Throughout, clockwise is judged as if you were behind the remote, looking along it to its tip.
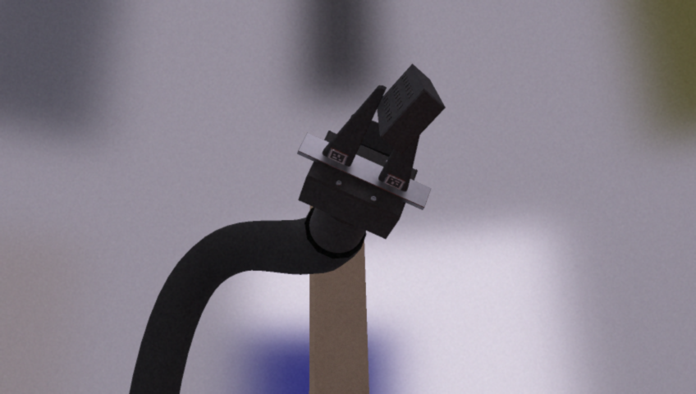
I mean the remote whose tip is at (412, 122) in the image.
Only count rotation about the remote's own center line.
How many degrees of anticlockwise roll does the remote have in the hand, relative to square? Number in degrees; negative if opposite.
18
